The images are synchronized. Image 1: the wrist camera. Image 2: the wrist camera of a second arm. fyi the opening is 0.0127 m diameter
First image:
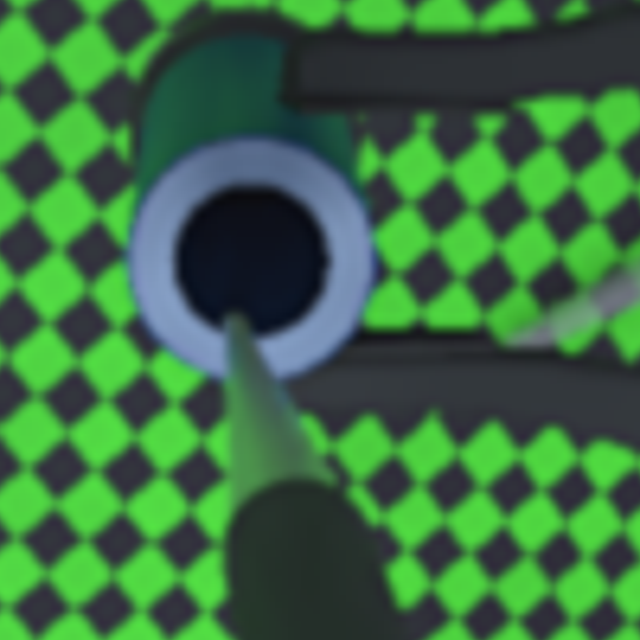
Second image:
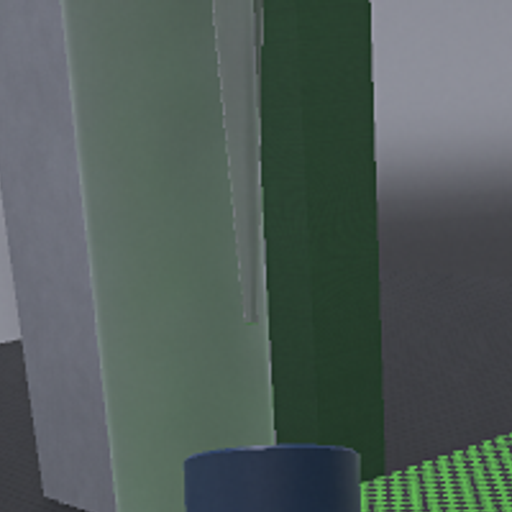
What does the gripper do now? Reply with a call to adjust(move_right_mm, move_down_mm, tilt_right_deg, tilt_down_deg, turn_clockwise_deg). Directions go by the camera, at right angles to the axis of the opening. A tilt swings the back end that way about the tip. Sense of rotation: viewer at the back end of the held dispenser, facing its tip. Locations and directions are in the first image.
adjust(1.4, -1.6, -3, -1, 0)
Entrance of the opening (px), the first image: (251, 261)
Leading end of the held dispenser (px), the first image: (235, 325)
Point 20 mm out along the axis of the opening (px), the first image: (254, 318)
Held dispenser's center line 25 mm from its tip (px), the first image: (259, 412)
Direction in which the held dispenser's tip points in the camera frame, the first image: [-0.07, -0.37, 0.93]
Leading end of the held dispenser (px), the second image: (251, 323)
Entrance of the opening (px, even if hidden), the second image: (270, 456)
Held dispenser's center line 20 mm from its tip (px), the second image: (243, 144)
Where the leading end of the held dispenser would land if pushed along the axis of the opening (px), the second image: (256, 458)
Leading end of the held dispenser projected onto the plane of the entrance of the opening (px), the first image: (234, 281)
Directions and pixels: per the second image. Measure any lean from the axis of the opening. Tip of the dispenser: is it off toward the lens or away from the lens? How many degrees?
Away from the lens, 3°
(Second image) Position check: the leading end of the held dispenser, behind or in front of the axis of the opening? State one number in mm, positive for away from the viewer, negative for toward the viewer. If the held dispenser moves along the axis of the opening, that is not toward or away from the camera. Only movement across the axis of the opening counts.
1
